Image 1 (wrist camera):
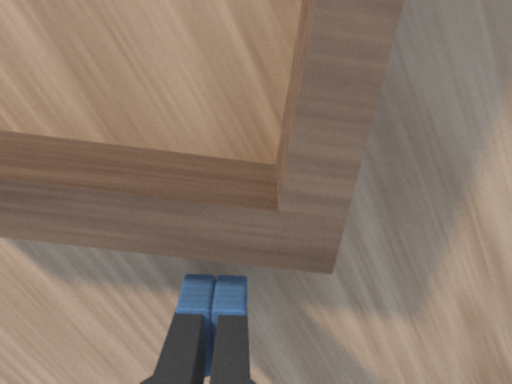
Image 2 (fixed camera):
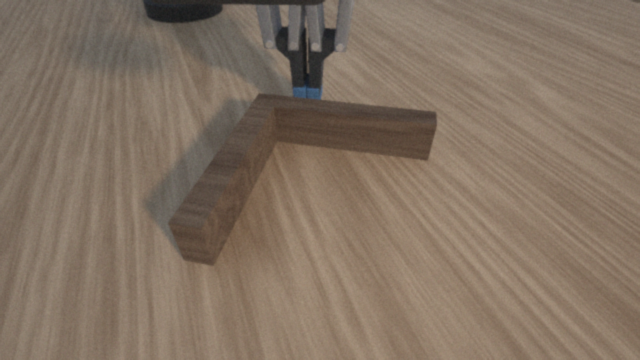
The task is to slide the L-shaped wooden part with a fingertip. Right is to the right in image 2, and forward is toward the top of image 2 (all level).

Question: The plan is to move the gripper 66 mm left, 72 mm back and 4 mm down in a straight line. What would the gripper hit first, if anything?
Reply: The L-shaped wooden part
